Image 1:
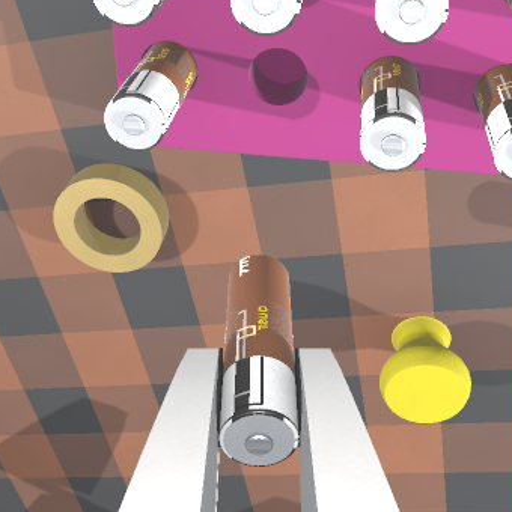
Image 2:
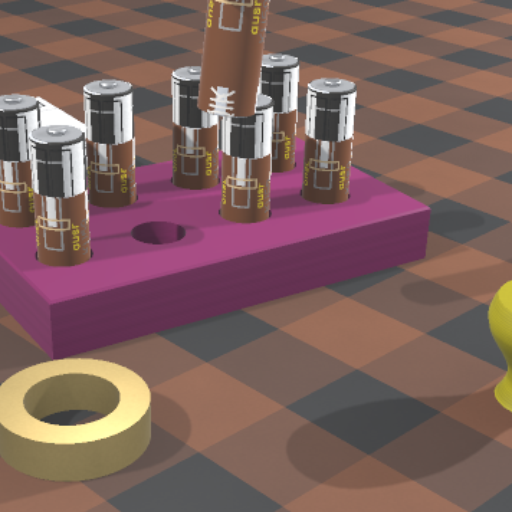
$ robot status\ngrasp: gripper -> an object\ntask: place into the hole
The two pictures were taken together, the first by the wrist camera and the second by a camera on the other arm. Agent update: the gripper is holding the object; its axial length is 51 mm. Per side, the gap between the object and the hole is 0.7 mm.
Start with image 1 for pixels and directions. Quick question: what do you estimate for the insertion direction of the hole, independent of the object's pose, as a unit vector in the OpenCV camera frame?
[0.13, -0.56, 0.82]
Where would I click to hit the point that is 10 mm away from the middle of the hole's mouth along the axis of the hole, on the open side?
[273, 91]
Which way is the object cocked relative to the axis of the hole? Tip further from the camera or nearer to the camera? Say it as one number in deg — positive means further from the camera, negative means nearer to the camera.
3
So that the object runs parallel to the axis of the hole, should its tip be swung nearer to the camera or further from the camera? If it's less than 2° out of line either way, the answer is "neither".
nearer
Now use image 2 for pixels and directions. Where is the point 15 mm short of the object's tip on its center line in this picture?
[233, 48]
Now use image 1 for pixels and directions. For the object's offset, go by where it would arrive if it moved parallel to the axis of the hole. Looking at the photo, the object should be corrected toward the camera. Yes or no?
Yes
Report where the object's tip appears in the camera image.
[259, 279]
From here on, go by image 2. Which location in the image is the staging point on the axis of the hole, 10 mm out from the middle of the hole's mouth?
[158, 199]
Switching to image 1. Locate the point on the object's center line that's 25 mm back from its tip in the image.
[259, 348]
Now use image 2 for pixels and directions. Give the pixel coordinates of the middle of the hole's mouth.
[158, 232]
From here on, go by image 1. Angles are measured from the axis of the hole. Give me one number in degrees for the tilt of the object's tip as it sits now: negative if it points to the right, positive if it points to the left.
+7°
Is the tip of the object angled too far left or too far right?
Too far left
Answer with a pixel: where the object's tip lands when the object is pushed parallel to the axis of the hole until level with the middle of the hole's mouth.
[279, 185]
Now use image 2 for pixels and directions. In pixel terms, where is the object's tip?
[226, 110]
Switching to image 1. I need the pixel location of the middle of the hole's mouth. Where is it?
[277, 77]
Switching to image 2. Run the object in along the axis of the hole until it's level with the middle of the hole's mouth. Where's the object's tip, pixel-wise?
[223, 276]
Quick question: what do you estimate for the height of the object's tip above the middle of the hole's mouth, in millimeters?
45.0 mm
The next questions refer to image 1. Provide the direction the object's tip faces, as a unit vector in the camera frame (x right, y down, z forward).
[0.00, -0.54, 0.84]
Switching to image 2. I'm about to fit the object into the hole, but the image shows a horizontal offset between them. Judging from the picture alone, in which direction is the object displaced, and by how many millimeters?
Right, 17.7 mm.
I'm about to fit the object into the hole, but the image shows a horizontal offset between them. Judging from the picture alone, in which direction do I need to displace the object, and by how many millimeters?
Left, 17.7 mm.
